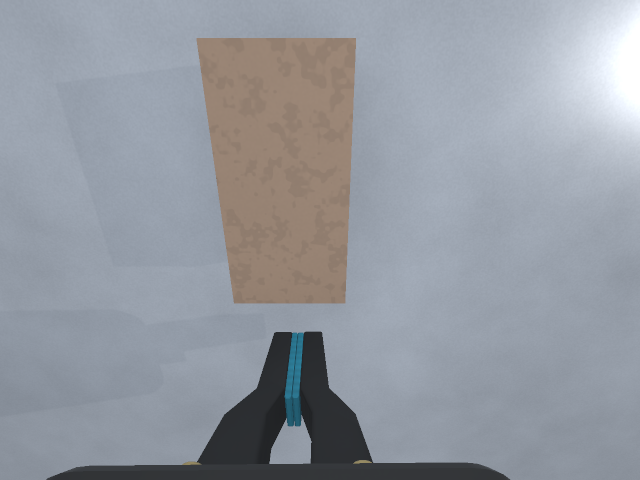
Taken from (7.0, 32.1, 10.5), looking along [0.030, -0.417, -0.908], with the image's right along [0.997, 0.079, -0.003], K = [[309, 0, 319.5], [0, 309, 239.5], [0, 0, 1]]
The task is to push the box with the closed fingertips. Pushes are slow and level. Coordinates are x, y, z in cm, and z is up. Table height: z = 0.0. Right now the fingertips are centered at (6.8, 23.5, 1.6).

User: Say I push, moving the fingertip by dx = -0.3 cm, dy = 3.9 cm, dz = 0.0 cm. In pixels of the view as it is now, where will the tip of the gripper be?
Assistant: (295, 254)

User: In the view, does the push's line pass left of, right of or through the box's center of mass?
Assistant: Through it

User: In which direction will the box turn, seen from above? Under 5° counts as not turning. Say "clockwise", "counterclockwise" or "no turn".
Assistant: no turn
